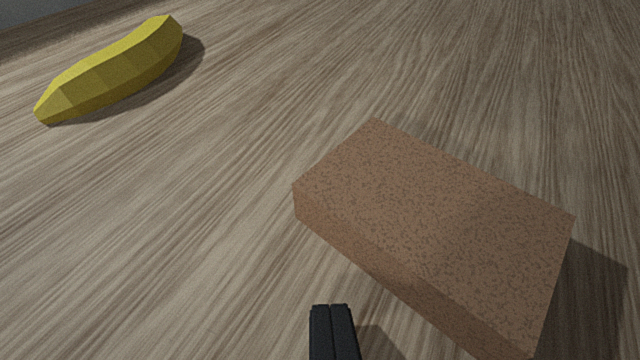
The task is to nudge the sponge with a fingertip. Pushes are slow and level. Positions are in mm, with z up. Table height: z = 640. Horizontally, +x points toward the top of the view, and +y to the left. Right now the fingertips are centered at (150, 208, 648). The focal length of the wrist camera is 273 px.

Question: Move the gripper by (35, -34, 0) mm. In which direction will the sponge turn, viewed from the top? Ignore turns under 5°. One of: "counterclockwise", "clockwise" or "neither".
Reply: neither

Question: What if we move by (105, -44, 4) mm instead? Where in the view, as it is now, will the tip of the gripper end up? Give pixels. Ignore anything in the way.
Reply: (395, 135)

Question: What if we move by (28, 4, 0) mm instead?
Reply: (320, 251)
